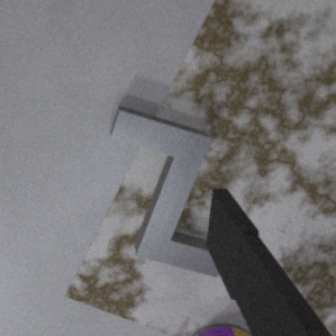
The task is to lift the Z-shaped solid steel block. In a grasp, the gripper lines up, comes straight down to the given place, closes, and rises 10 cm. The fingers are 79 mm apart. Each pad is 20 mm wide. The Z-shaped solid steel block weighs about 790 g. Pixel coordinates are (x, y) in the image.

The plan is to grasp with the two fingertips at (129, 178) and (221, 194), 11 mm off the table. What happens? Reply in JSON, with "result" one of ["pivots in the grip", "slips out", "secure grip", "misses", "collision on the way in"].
{"result": "secure grip"}
